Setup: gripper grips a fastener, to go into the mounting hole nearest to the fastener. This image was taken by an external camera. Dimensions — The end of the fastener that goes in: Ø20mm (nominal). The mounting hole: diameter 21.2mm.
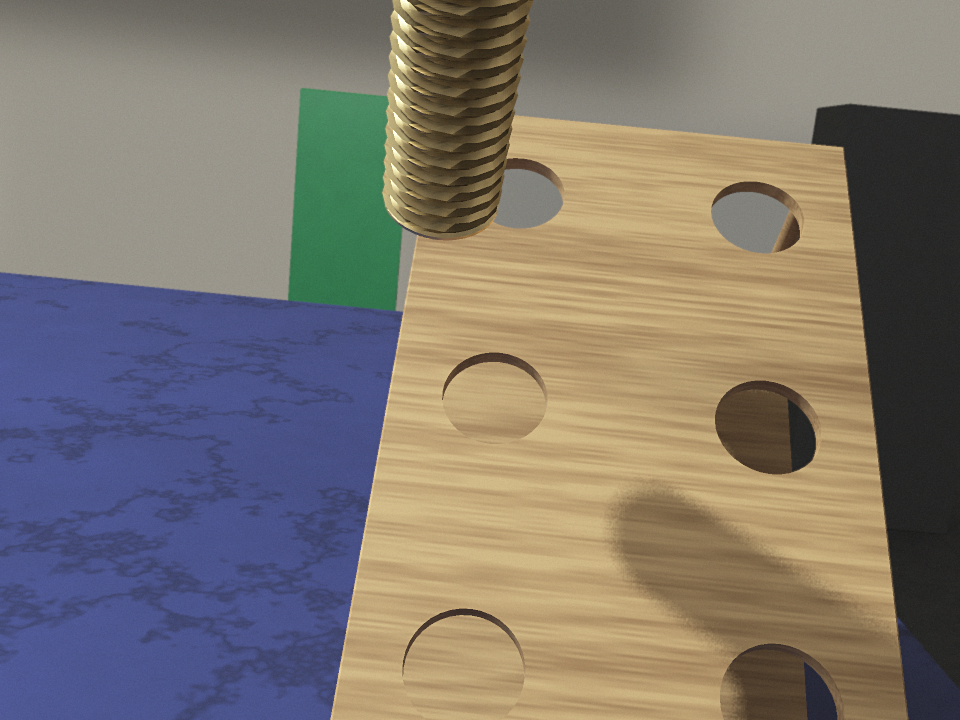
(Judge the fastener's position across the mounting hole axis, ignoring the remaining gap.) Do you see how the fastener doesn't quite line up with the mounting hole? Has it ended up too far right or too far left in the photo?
It's ended up too far left.
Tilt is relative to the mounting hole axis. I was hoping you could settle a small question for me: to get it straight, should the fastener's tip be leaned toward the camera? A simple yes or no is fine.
No
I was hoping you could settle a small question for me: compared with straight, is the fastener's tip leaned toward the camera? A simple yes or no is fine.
Yes
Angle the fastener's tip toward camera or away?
away
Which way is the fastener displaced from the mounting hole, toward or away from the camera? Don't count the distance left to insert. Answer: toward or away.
away
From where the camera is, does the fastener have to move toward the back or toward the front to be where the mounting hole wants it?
front
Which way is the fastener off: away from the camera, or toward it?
away
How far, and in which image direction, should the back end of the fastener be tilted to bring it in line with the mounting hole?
4.4° to the left
